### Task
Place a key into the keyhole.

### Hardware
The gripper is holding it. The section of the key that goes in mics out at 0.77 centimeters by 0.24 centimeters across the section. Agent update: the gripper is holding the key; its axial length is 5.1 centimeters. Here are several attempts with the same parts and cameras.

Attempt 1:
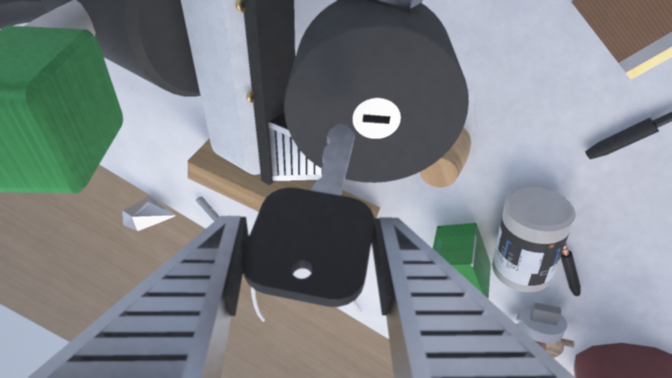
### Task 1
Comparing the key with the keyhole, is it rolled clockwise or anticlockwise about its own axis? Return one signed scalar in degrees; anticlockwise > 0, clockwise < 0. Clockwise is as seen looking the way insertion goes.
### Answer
0
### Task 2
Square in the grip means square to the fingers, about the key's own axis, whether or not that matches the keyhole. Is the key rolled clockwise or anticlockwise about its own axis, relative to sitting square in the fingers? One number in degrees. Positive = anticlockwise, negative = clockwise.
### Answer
1
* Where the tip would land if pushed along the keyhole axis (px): (343, 111)

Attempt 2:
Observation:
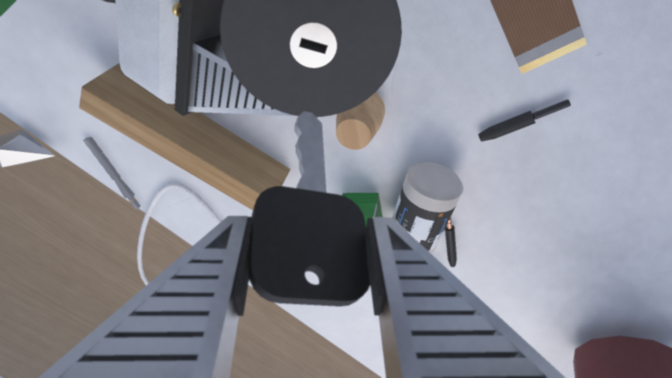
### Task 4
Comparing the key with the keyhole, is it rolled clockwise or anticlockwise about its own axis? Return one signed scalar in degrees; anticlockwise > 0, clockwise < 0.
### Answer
-2
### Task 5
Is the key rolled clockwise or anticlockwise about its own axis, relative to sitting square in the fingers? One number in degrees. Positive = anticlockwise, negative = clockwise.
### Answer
-17
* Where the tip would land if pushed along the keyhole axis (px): (307, 70)

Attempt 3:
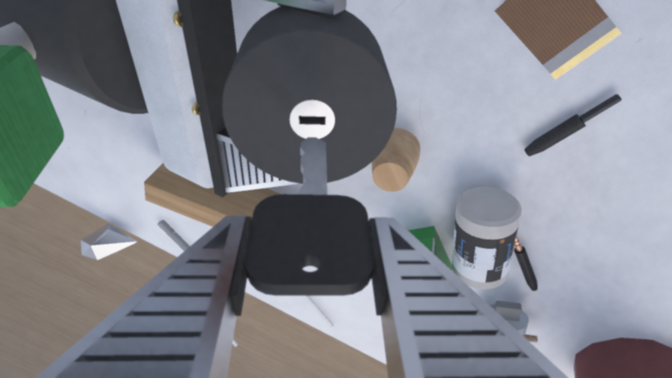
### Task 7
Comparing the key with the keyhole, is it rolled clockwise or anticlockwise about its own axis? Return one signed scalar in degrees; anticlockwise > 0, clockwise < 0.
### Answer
0
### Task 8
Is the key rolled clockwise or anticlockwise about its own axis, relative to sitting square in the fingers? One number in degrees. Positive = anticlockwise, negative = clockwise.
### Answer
0
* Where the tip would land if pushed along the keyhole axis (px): (312, 120)

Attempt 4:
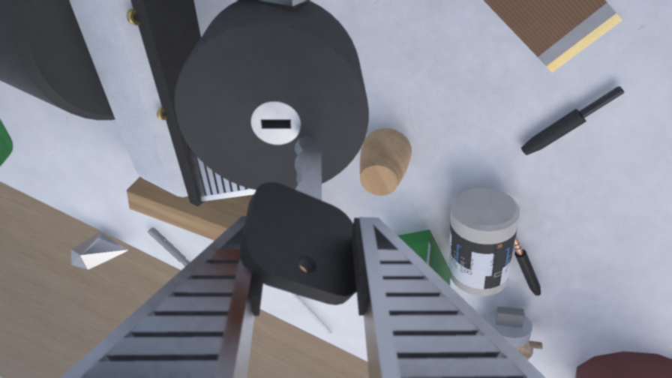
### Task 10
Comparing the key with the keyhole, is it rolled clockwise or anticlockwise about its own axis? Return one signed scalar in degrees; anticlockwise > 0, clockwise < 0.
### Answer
-29
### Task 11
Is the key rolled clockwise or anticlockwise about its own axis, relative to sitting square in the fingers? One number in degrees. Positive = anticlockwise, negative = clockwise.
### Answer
-28
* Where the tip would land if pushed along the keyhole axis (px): (307, 138)

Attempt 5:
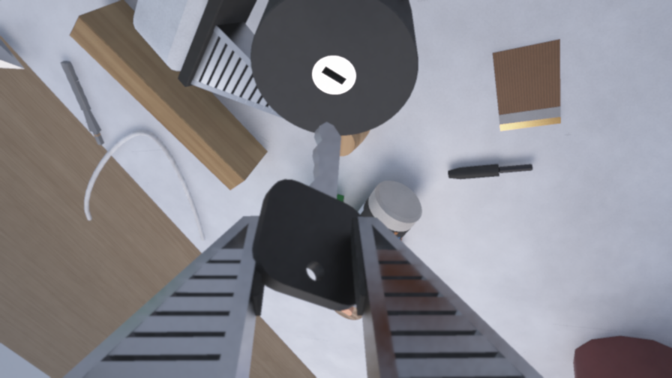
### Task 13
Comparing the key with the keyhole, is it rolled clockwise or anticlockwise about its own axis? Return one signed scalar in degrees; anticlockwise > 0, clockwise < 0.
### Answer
0
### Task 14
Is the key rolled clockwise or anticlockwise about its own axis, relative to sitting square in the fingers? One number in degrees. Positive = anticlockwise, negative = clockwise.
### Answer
-30
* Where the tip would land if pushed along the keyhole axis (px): (334, 75)

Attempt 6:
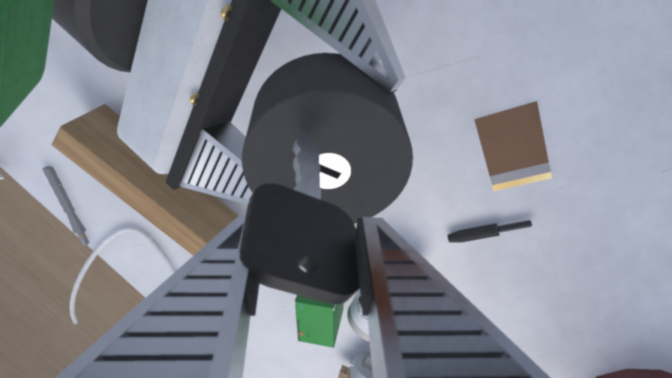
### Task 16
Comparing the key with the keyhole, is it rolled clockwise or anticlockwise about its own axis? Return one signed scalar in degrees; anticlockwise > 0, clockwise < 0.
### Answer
1
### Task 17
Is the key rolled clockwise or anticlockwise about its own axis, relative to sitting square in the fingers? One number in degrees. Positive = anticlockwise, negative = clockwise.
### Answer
-26
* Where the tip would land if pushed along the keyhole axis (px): (305, 134)

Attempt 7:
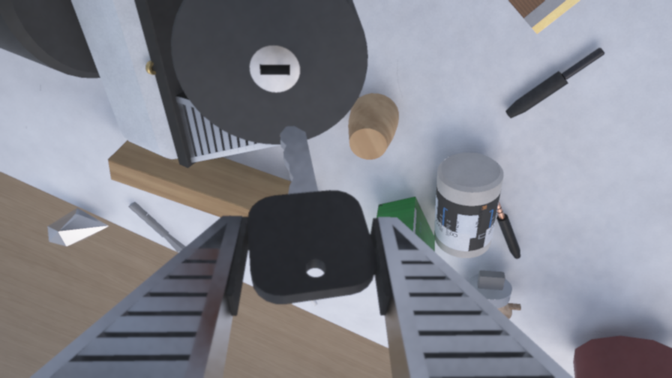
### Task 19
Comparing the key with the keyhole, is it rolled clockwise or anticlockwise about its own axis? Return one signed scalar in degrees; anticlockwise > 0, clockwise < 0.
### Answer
0
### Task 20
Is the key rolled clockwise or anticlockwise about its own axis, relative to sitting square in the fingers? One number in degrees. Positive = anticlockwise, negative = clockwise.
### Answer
-1
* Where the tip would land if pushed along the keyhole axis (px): (290, 108)

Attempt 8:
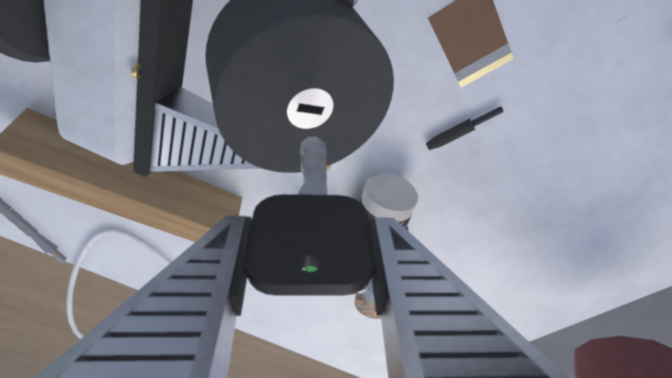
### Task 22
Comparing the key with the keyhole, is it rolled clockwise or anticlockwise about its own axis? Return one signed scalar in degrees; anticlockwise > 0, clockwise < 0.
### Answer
17
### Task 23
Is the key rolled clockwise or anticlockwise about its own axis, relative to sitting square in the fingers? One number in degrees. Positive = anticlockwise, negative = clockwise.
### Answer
0
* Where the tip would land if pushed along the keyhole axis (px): (304, 122)
